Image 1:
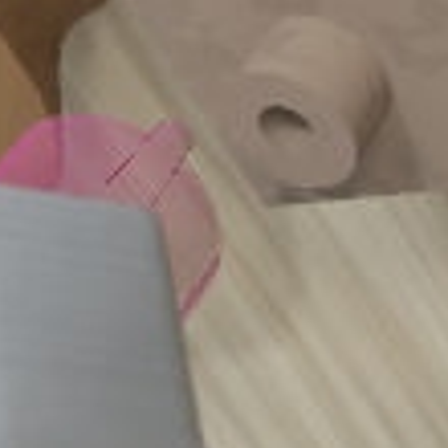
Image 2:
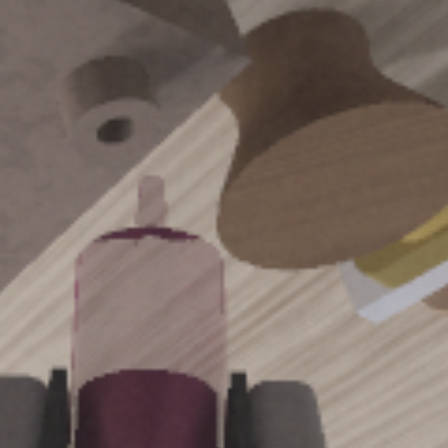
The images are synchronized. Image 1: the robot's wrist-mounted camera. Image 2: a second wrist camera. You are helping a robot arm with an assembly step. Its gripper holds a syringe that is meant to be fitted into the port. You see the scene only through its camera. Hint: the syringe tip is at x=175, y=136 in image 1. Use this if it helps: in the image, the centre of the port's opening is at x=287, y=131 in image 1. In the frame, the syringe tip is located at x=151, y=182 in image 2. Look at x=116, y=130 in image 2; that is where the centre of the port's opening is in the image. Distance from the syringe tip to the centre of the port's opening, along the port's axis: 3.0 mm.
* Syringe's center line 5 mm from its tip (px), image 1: x=147, y=171
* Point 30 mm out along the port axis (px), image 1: x=82, y=445
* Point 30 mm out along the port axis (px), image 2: x=189, y=366
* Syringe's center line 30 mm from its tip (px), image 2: x=147, y=422
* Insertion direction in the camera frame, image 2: [-0.23, -0.88, 0.40]
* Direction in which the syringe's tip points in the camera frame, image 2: [0.03, -0.91, 0.41]
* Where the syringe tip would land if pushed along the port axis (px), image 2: x=145, y=162
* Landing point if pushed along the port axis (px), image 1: x=193, y=110
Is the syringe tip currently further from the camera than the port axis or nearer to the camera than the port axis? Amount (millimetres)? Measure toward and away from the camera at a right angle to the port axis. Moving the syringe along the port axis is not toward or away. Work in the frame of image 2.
Further, 7.3 mm
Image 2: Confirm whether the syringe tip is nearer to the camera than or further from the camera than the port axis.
Further
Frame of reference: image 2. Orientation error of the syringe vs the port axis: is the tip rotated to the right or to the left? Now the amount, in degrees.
Right, 15°
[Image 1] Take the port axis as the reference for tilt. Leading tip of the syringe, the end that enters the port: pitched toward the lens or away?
Away
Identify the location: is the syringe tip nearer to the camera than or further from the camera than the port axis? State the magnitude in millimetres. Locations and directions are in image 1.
Further, 4.1 mm
